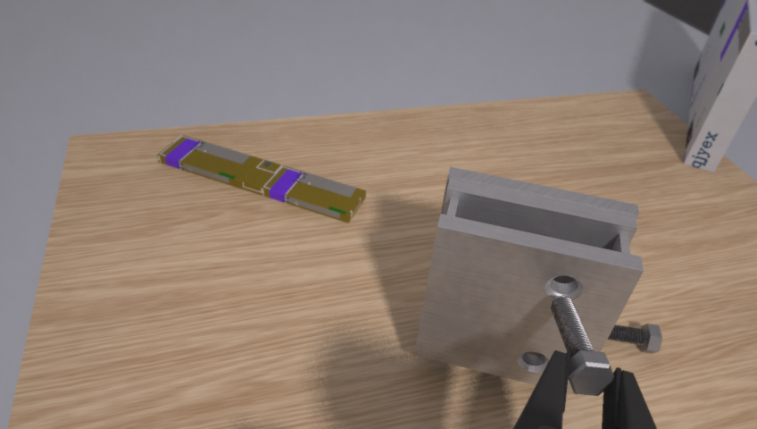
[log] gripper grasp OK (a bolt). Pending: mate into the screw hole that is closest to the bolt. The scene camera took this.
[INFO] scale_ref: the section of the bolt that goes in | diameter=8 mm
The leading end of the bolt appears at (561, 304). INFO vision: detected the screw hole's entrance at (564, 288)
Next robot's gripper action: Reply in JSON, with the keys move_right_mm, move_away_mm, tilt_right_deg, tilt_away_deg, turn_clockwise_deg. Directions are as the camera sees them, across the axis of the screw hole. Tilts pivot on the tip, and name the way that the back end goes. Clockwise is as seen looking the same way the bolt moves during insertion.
{"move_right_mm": 0.8, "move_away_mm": -3.2, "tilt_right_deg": -14, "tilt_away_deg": 10, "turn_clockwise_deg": 0}
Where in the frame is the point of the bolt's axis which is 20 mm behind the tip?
(576, 342)
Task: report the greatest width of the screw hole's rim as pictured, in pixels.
28
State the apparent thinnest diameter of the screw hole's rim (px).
18
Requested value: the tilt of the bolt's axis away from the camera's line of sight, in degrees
39
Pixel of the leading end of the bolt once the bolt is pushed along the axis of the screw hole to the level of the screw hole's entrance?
(561, 295)
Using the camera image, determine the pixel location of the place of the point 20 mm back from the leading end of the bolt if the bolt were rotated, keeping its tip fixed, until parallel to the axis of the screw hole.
(561, 350)
